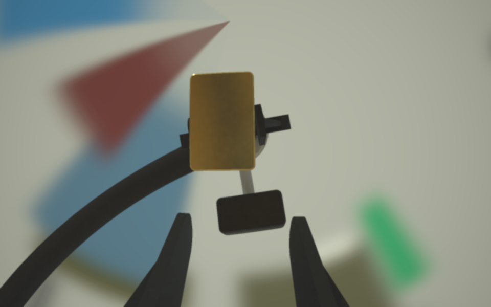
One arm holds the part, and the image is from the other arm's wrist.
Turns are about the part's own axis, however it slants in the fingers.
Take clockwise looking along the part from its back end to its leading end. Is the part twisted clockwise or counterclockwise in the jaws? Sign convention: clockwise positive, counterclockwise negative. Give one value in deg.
-9
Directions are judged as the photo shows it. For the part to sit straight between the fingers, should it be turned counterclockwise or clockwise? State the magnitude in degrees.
counterclockwise, 9°
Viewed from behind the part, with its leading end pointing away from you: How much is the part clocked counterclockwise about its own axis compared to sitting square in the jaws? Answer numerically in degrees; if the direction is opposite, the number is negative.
9
